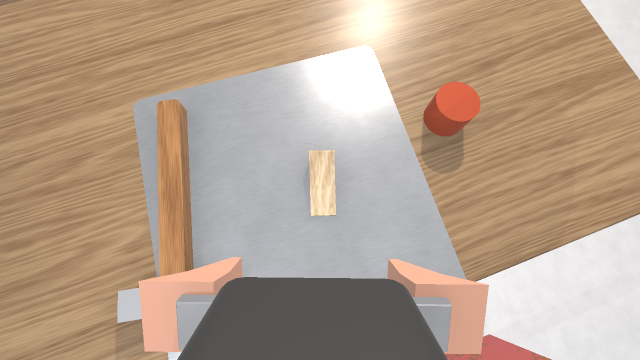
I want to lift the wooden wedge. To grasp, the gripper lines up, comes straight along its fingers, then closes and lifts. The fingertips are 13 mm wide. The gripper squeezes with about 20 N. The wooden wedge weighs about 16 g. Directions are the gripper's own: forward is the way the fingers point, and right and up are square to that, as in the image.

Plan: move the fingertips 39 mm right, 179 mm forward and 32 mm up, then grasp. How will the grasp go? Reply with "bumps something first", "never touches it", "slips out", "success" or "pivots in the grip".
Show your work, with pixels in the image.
Open fingertips: (315, 170) and (386, 171)
Their height above the table: 10 mm
Way in: a finger hits the wooden wedge at (313, 176).
Answer: bumps something first
